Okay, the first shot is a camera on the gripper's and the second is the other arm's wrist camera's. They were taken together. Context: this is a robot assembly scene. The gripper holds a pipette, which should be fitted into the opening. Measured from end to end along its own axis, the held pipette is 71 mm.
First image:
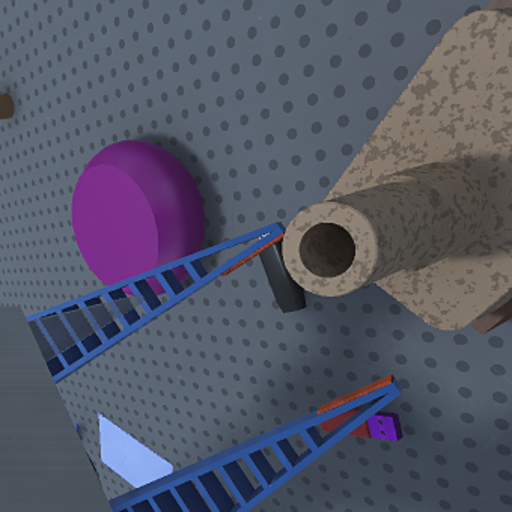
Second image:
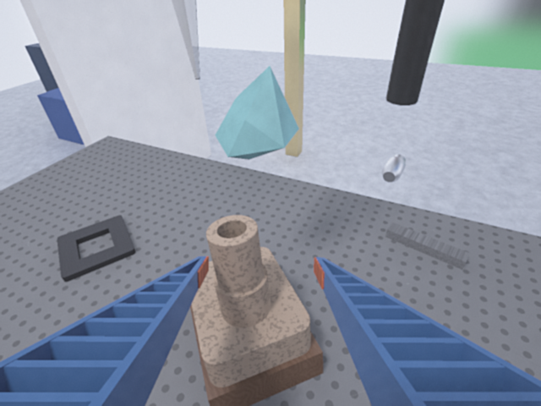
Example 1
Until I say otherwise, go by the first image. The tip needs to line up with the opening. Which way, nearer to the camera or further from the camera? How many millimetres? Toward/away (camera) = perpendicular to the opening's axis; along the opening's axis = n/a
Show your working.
The first image: tip at (141, 298), opening at (326, 250)
The second image: tip at (197, 79), opening at (231, 229)
Let g be the gap along the axis, d the offset away from the first image's camera, and s the offset downward in the first image
s ≈ -4.2 mm
In the first image it looks 35.6 mm out along the axis: 0.53 g + 0.85 d + 0.02 s = 35.6
In the second image it looks 62.3 mm out along the axis: 0.82 g - 0.52 d - 0.23 s = 62.3
Solving: g = 72.7 mm, d = -3.3 mm
So: further, 3.3 mm
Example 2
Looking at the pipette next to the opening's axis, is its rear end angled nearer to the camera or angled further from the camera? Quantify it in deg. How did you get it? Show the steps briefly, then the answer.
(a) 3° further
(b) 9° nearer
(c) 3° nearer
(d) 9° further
Tip at (141, 298)
20 mm back along its center line: (71, 327)
If it were straight, that would be at (72, 322)
The difference has a component of 2.9 px further from the camera
At about 2.89 px/mm, that's 2.9 / 2.89 = 1.0 mm
Its rear end leans asin(1.0 / 20) = 3° that way, so its tip points nearer to the camera
So: a
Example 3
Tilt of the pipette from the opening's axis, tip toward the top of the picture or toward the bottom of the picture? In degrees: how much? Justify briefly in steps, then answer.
Tip at (141, 298)
20 mm back along its center line: (71, 327)
If it were straight, that would be at (72, 322)
The difference has a component of 4.5 px toward the bottom of the picture
At about 4.78 px/mm, that's 4.5 / 4.78 = 0.9 mm
Its rear end leans asin(0.9 / 20) = 3° that way, so its tip points toward the top of the picture
So: up, 3°
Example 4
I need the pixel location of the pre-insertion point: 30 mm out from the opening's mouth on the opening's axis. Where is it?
(257, 275)
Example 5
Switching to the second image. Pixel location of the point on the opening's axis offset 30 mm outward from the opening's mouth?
(222, 176)
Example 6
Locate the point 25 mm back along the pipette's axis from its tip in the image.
(185, 6)
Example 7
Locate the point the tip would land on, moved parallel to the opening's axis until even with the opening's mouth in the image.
(226, 225)
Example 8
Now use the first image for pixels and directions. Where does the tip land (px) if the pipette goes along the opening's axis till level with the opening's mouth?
(331, 232)
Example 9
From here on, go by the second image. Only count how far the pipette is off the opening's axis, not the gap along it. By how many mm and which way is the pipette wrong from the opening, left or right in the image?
2.5 mm left
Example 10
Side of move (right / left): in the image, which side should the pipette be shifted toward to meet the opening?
Right
